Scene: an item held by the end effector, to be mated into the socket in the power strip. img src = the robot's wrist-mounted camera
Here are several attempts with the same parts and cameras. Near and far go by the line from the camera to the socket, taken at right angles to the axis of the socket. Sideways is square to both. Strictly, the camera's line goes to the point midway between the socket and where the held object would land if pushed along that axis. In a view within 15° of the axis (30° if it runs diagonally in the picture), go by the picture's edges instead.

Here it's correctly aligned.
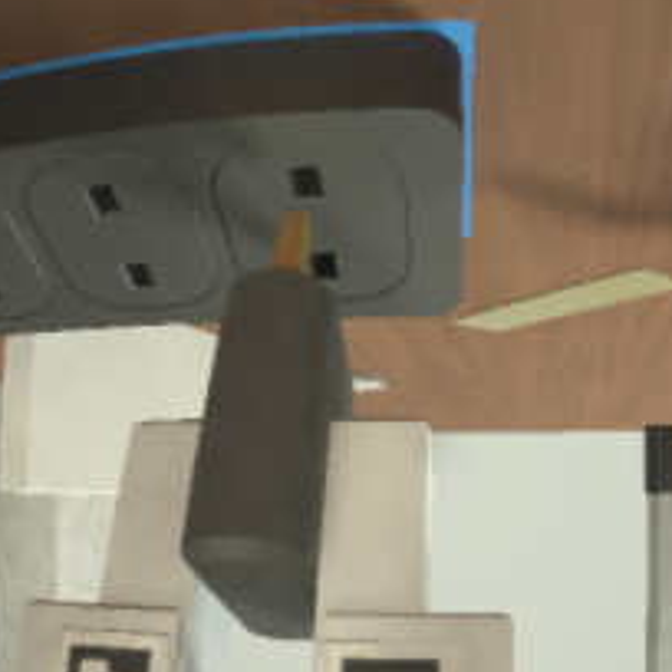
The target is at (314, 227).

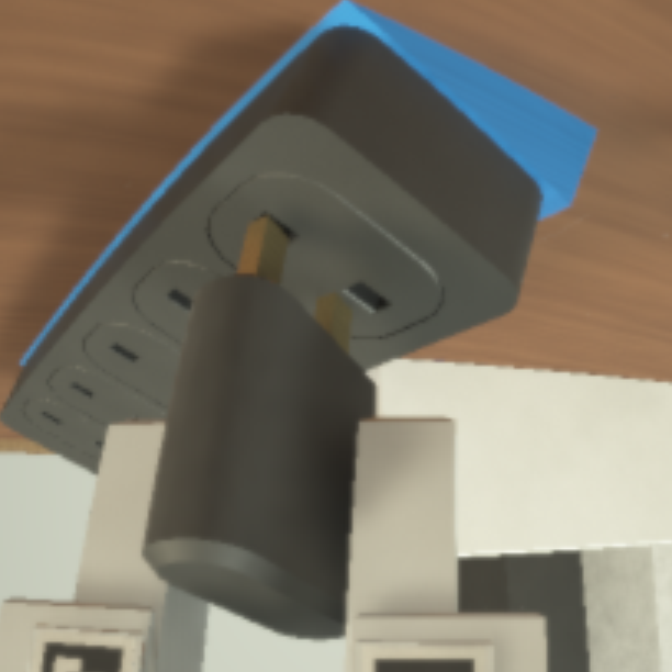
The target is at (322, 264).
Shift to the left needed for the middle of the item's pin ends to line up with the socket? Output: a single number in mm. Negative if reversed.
-2.9
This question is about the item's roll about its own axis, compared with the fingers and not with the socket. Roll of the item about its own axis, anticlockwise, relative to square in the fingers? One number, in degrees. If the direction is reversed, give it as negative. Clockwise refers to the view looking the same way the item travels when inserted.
23.3
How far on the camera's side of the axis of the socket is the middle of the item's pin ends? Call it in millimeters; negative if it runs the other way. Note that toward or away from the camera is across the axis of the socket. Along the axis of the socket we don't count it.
1.3
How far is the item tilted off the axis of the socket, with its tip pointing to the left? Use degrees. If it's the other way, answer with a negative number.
11.5
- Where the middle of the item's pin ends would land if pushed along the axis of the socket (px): (309, 254)
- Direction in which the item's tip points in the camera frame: [0.00, -0.89, 0.45]

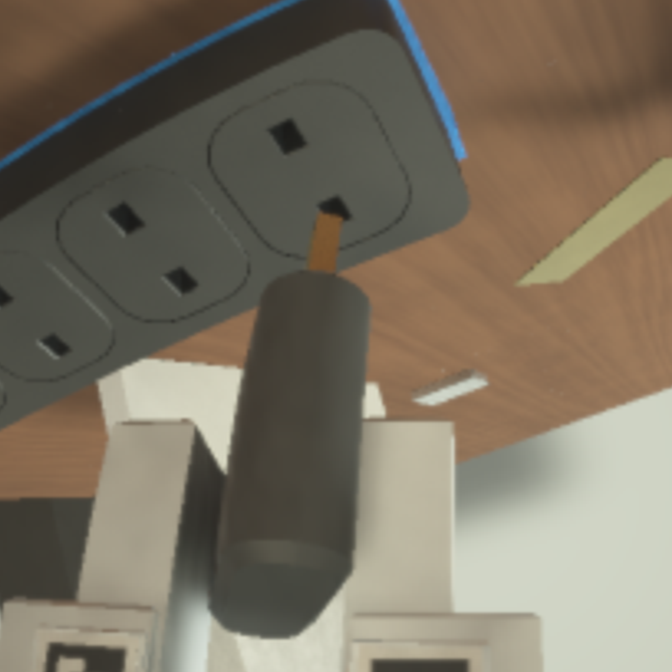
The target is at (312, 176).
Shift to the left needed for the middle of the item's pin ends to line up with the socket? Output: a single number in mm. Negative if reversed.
-1.5
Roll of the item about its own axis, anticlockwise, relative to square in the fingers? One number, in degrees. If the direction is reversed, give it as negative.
-20.9
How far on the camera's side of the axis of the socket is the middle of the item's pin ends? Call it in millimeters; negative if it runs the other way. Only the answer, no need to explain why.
1.3
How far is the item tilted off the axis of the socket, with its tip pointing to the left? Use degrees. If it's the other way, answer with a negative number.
-10.2
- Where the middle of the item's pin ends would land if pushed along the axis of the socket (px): (304, 172)
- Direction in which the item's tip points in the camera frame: [0.00, -0.89, 0.45]

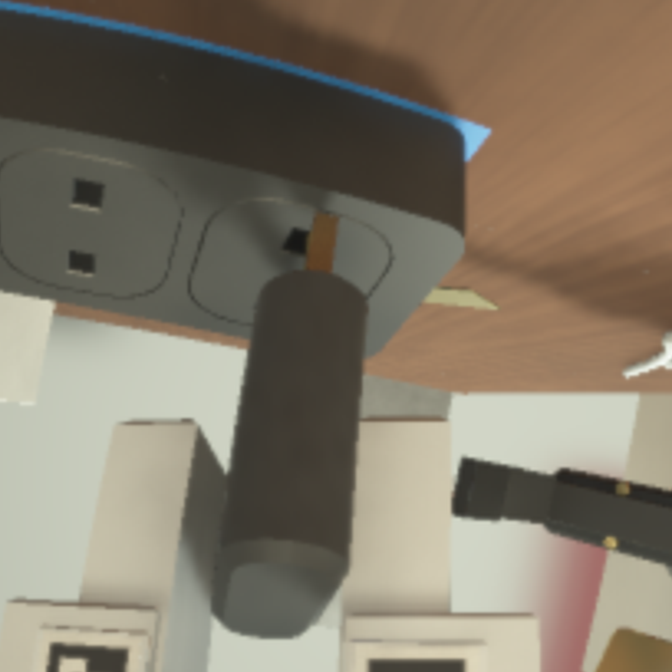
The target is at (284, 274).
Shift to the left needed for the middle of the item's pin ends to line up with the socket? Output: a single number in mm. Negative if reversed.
4.7
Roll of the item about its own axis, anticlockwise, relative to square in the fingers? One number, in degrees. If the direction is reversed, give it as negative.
-19.2
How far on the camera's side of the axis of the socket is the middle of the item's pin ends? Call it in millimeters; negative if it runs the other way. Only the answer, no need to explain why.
9.0
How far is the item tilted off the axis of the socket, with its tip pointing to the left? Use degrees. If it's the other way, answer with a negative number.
-1.3
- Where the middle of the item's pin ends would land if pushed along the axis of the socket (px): (313, 250)
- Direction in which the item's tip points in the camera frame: [0.00, -0.89, 0.45]

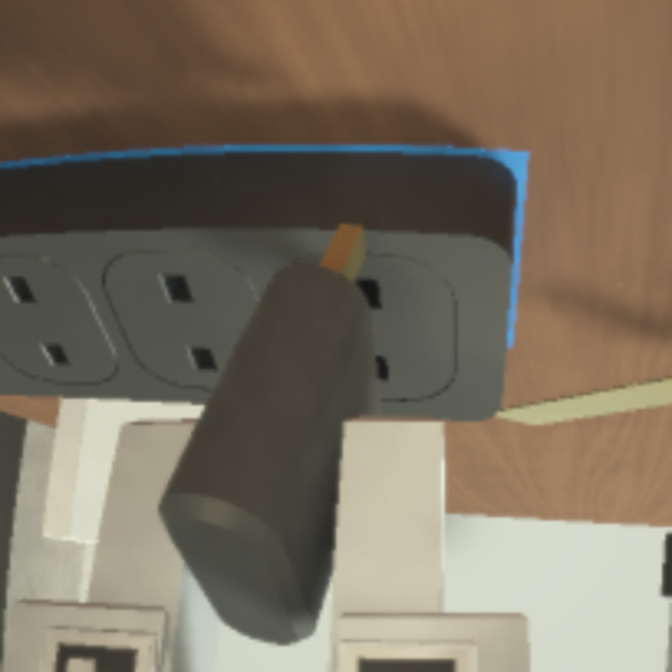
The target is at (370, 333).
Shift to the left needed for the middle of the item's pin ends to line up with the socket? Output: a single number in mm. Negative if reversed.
-4.1
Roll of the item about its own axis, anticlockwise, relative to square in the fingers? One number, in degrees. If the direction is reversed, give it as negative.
-0.5
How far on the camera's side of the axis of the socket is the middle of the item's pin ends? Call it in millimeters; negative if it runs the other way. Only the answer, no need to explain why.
17.2
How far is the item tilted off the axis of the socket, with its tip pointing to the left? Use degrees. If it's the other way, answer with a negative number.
-6.6
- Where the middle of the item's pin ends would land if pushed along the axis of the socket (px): (363, 268)
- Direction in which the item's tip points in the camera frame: [0.20, -0.81, 0.55]

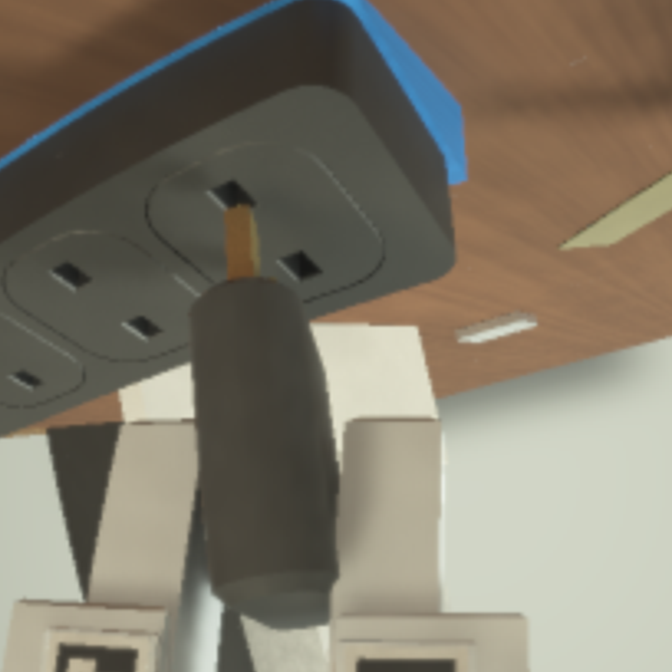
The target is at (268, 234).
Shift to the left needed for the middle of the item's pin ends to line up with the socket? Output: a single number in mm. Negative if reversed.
-2.1
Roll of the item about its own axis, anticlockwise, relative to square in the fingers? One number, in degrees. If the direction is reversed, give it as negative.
-0.9
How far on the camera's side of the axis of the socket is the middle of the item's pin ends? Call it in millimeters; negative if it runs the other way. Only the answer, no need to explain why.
1.4
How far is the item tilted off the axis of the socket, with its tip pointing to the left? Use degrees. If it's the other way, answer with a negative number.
7.0
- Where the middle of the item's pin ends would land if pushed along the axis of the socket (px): (256, 229)
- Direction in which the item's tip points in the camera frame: [-0.19, -0.94, 0.28]

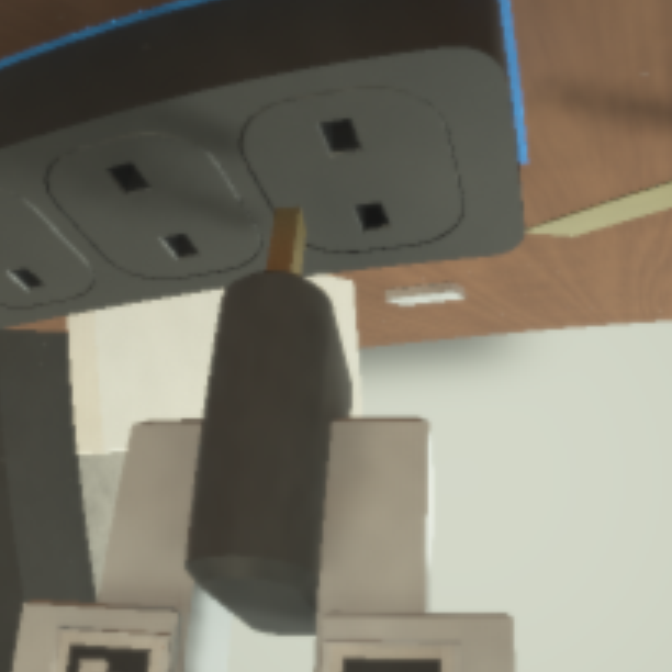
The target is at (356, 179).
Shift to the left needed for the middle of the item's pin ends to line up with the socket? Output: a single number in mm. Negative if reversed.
-8.2
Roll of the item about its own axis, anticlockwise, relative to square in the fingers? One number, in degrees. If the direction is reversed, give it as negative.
0.0
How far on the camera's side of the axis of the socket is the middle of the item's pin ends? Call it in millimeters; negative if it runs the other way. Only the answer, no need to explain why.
-9.6
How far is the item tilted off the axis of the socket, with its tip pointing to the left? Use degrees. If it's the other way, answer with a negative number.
-1.1
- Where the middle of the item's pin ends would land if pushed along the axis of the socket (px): (307, 210)
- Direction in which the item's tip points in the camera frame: [-0.01, -0.93, 0.38]

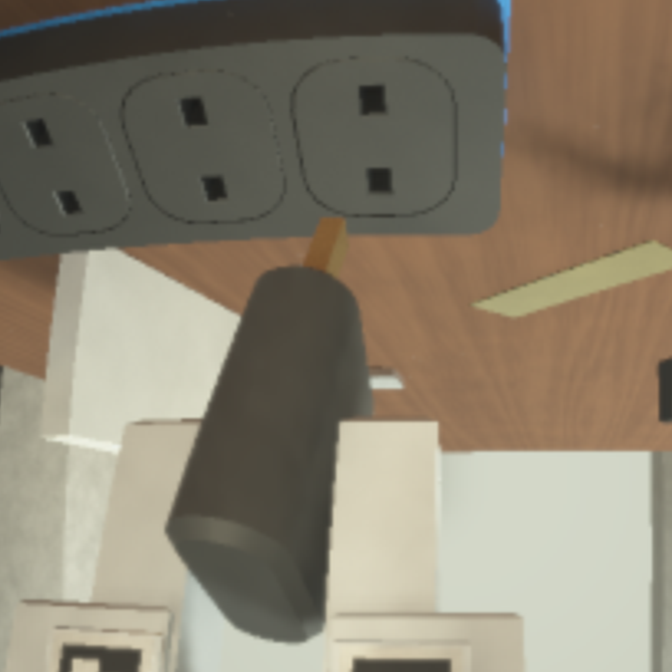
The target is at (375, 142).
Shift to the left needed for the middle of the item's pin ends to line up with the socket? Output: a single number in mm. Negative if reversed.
-2.5
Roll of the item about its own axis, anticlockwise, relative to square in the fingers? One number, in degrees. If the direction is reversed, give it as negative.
0.0
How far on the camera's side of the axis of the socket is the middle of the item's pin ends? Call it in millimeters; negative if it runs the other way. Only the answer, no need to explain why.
0.9
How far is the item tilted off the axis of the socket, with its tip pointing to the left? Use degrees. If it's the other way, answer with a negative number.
-7.2
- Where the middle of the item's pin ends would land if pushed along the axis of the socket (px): (364, 138)
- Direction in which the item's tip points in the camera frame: [0.14, -0.86, 0.50]
